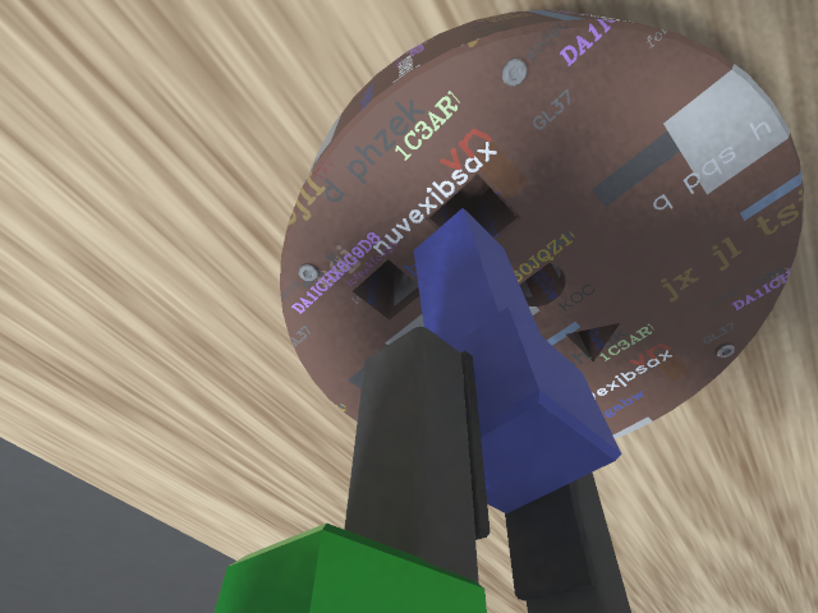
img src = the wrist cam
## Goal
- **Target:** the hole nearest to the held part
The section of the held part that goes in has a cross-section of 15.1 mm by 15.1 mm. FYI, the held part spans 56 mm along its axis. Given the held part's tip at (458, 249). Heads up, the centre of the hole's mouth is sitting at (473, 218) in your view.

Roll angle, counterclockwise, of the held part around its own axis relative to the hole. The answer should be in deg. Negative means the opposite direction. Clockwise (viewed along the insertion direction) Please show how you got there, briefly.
Across its tip, its midline runs from (435, 268) to (484, 228)
Matched to the hole, that would run from (435, 268) to (484, 228)
So it's rolled about 0°
=> 0

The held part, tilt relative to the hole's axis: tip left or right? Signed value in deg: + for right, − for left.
-1

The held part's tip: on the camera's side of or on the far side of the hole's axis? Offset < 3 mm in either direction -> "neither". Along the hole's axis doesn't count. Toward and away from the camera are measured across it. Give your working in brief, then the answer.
Tip at (458, 249), hole at (473, 218)
Gap along the axis ≈ 8.6 mm
Pushed straight in, it lands at (454, 232)
Its miss has a component of 7.6 px away from the camera
Scale that way ≈ 3.63 px/mm
Offset = 7.6 / 3.63 = 2.1 mm
=> neither

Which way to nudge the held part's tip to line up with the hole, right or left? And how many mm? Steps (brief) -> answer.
Tip at (458, 249), hole at (473, 218)
Gap along the axis ≈ 8.6 mm
Pushed straight in, it lands at (454, 232)
Its miss has a component of 22.0 px left
Scale that way ≈ 4.1 px/mm
Offset = 22.0 / 4.1 = 5.4 mm
=> Right, 5.4 mm

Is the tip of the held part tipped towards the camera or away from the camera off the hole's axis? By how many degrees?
Towards, 4°
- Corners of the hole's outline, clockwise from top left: (429, 218), (478, 175), (518, 218), (470, 257)
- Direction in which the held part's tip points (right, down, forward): [-0.06, -0.63, 0.77]
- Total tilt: 4°
